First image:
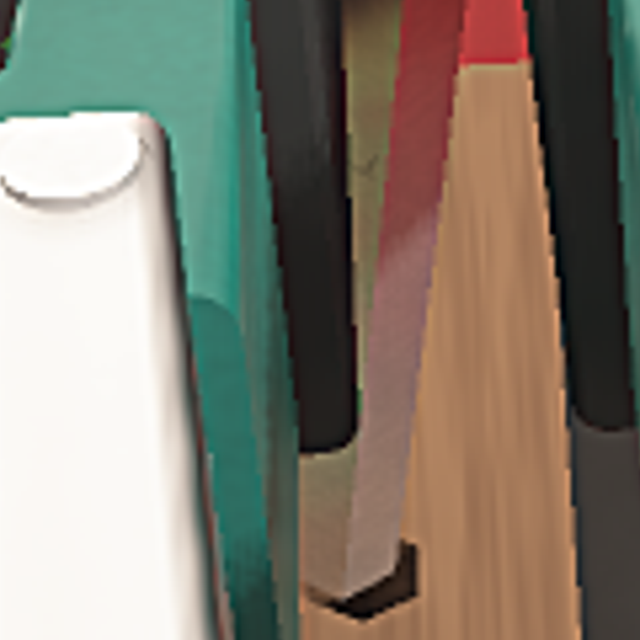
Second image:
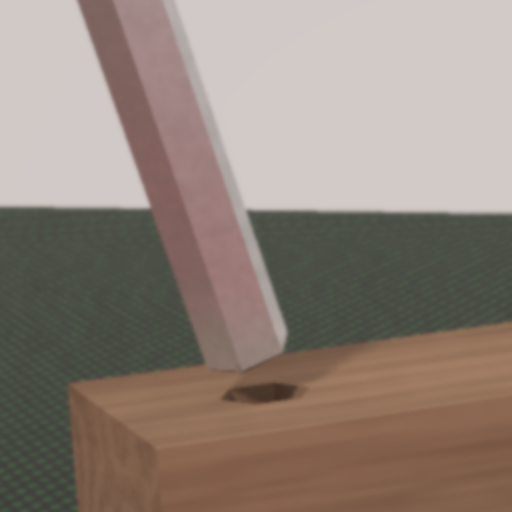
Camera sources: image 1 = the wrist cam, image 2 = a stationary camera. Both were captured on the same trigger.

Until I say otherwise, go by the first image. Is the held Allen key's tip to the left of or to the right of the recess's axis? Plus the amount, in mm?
1.2 mm left

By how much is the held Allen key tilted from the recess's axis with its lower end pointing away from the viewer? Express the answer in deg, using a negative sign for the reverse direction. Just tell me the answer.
18

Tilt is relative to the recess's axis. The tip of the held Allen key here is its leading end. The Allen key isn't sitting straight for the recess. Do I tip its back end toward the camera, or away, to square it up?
Away

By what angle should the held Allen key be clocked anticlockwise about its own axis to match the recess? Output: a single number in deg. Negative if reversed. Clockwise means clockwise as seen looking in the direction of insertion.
-2

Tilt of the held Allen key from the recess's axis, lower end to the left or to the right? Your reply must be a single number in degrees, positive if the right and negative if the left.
-6

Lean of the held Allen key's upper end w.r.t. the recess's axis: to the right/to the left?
right

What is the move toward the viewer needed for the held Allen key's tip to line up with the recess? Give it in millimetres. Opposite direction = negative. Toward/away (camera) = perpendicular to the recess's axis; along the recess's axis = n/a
-0.6

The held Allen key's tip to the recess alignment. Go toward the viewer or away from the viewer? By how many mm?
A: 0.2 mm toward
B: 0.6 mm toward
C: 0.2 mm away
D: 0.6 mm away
D
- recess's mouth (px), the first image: (363, 573)
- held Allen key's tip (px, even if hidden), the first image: (339, 546)
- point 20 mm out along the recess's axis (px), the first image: (335, 325)
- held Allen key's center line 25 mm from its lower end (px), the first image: (360, 333)
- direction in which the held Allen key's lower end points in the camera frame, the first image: [-0.02, 0.62, 0.78]
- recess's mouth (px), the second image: (264, 393)
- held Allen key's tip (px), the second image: (249, 355)
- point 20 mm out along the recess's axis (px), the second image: (248, 148)
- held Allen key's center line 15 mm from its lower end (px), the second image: (192, 189)
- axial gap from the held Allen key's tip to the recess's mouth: 3.1 mm
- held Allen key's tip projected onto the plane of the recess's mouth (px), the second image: (251, 391)
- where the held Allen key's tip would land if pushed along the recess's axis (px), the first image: (343, 583)

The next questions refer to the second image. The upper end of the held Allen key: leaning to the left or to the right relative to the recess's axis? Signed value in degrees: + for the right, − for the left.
-14

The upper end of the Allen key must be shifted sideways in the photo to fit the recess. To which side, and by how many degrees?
Right, 14°
